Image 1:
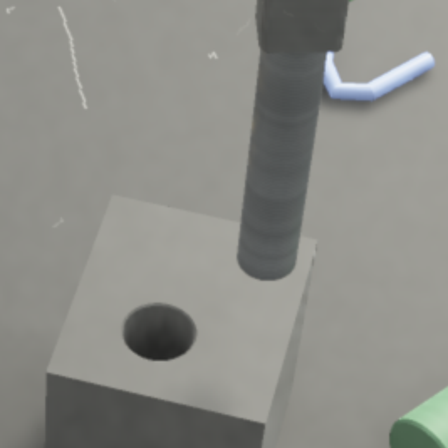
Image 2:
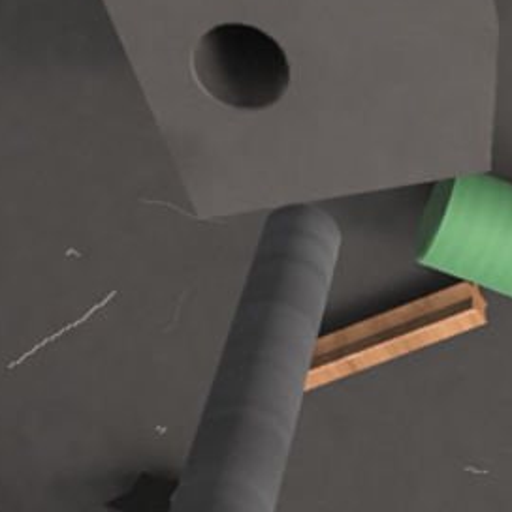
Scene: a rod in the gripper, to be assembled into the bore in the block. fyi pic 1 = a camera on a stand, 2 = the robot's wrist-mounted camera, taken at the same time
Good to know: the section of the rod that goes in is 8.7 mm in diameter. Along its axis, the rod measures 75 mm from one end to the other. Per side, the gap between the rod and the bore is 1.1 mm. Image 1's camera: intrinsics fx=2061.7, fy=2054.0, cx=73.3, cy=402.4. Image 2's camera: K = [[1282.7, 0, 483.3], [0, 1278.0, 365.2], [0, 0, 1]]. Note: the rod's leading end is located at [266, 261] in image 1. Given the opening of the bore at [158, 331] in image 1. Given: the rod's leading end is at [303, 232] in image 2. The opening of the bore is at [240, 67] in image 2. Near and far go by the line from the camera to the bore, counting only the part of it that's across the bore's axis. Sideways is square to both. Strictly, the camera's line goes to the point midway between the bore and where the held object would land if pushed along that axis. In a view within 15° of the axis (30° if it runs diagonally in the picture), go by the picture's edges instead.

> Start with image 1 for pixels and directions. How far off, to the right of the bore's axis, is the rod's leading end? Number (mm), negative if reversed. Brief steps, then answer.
Tip at [266, 261], bore at [158, 331]
Gap along the axis ≈ 14.9 mm
Pushed straight in, it lands at [256, 326]
Its miss has a component of 96.6 px right
Scale that way ≈ 6.62 px/mm
Offset = 96.6 / 6.62 = 14.6 mm
Final answer: 14.6
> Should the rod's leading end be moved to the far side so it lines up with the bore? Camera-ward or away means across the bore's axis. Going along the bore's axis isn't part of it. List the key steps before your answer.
Image 1: tip at [266, 261], bore at [158, 331]
Image 2: tip at [303, 232], bore at [240, 67]
Let g be the gap along the axis, d the offset away from image 1's camera, and s the offset to the right in image 1
s ≈ 14.6 mm
In image 1 it looks 11.6 mm out along the axis: 0.64 g + 0.77 d - 0.03 s = 11.6
In image 2 it looks 14.3 mm out along the axis: 0.51 g - 0.62 d + 0.6 s = 14.3
Solving: g = 14.9 mm, d = 3.3 mm
Final answer: no
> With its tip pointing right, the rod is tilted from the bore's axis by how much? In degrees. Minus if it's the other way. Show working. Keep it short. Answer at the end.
Tip at [266, 261]
30 mm back along its center line: [285, 117]
If it were straight, that would be at [287, 114]
The difference has a component of 2.0 px left
At about 7.47 px/mm, that's 2.0 / 7.47 = 0.3 mm
Its back end leans asin(0.3 / 30) = 1° that way, so its tip points right
Final answer: 1
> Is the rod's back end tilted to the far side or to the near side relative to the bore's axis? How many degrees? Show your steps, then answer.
If it were straight, the rod would be seen about 42° from end-on
It's seen about 41° from end-on
Its back end leans 42 - 41 = 1° to the near side, so its tip points to the far side
Final answer: 1° to the near side
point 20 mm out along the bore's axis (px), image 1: [166, 243]
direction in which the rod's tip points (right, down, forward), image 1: [-0.01, 0.59, 0.81]
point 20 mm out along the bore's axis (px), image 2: [205, 160]
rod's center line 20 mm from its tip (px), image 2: [270, 345]
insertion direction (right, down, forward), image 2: [0.04, -0.66, 0.75]
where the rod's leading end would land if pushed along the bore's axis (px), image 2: [320, 161]
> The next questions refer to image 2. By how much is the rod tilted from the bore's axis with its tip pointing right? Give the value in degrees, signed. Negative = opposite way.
1
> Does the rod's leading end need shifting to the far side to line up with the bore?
no
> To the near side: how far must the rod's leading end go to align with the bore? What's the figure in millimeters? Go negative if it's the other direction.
8.8
